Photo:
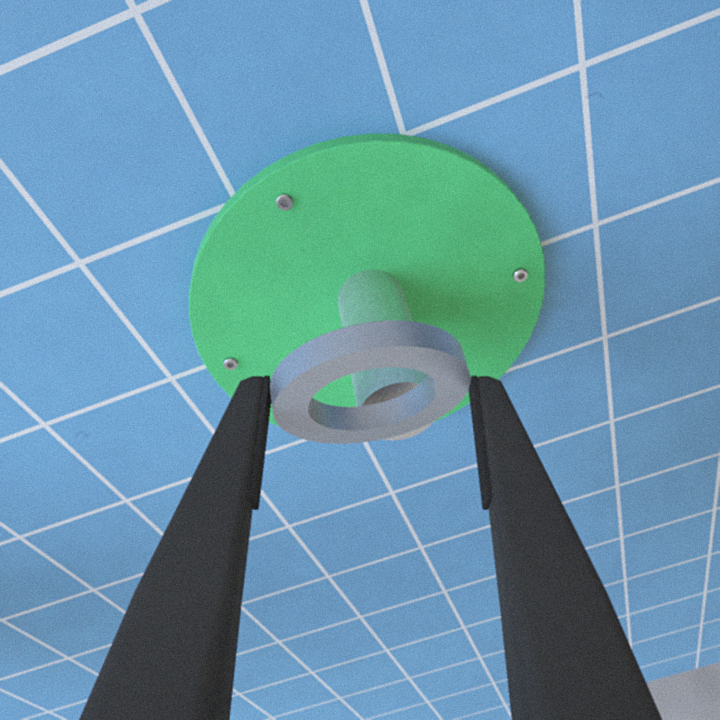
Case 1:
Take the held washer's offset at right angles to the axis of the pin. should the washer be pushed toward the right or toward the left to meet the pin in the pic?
toward the right
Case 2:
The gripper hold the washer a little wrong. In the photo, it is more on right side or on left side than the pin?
Left side
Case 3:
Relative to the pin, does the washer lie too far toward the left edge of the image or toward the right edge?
It lies too far toward the left edge.
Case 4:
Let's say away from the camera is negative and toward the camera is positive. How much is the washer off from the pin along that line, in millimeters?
+21 mm
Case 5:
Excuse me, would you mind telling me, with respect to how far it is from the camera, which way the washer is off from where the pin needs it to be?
Too near the camera
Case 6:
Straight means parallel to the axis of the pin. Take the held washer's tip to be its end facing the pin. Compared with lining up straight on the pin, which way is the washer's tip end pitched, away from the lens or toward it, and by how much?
Toward the lens, 19°
